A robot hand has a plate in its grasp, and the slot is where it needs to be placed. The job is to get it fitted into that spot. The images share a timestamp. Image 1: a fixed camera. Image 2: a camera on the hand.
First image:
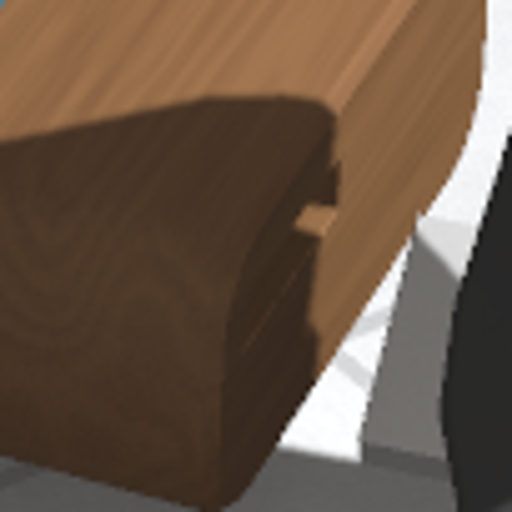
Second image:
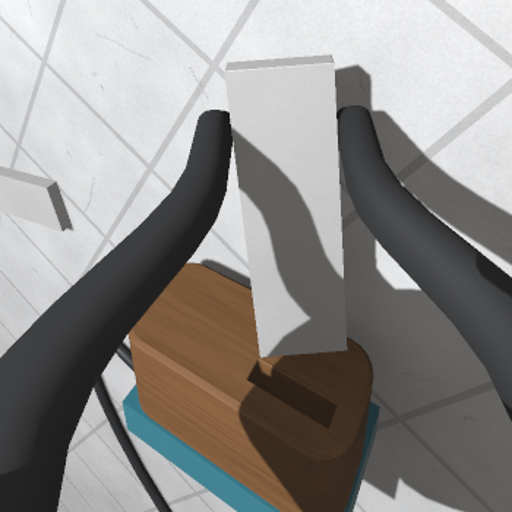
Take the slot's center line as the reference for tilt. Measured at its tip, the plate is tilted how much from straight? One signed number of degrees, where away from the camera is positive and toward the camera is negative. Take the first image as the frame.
-6°
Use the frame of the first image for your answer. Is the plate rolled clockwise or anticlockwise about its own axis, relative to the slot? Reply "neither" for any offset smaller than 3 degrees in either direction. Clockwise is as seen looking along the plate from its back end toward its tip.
anticlockwise
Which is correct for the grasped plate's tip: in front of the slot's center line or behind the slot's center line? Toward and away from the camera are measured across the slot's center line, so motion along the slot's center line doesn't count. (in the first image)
behind
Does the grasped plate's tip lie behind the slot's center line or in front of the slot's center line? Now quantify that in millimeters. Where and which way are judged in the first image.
4.0 mm behind
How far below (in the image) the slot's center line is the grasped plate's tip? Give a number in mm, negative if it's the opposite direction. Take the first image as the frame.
+5.2
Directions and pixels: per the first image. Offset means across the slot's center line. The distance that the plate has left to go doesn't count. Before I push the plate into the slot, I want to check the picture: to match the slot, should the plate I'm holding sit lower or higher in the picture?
higher
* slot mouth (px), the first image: [293, 253]
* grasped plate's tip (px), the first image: [389, 337]
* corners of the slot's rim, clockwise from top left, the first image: [341, 157], [339, 209], [243, 352], [245, 299]
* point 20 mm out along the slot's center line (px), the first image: [499, 307]
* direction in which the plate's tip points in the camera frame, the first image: [-0.97, -0.17, 0.19]
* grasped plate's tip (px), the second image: [303, 345]
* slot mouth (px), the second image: [291, 391]
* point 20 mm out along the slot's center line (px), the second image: [293, 341]
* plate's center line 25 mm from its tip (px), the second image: [297, 273]
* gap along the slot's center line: 9.7 mm
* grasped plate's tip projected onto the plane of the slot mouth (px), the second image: [302, 368]
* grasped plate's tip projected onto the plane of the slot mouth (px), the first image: [290, 311]
